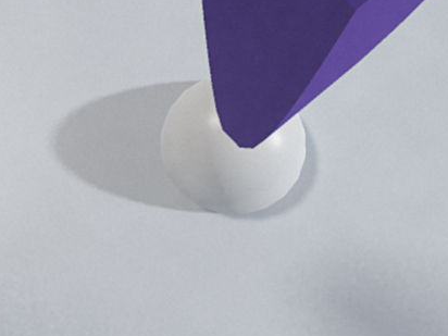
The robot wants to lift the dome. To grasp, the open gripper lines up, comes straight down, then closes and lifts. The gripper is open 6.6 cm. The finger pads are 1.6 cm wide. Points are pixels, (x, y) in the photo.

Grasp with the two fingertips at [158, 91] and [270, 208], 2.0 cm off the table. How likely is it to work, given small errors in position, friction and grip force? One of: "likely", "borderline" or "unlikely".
unlikely
